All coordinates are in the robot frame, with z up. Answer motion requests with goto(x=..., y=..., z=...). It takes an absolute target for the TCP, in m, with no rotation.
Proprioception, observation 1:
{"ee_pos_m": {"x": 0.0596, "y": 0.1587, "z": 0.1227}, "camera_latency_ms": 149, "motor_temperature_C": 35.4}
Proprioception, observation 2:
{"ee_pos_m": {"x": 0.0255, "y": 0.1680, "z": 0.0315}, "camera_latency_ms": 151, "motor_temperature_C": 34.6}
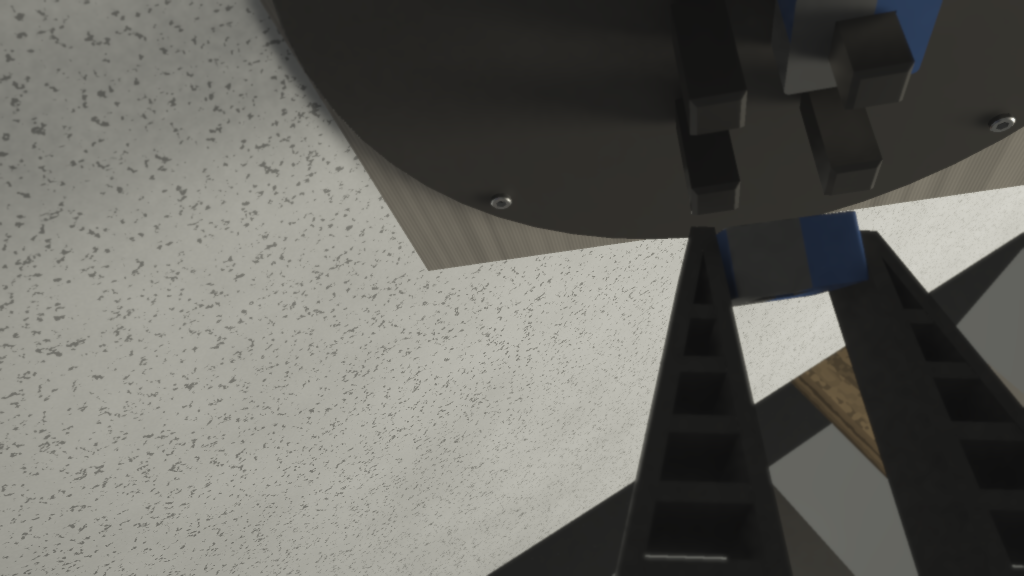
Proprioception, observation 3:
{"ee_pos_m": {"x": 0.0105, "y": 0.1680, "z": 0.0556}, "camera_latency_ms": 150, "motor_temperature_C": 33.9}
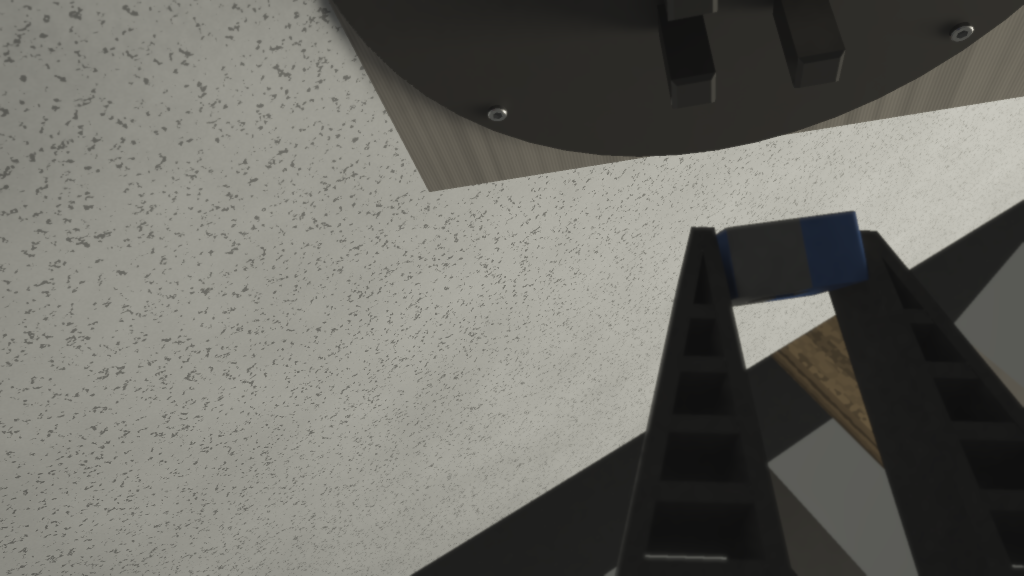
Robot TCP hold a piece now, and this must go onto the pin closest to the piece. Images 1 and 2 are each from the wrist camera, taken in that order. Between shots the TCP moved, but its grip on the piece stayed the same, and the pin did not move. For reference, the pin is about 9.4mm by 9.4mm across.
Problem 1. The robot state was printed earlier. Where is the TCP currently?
{"x": 0.0105, "y": 0.1680, "z": 0.0556}
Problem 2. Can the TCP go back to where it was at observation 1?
goto(x=0.0596, y=0.1587, z=0.1227)
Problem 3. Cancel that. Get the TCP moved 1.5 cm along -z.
goto(x=0.0105, y=0.1680, z=0.0406)
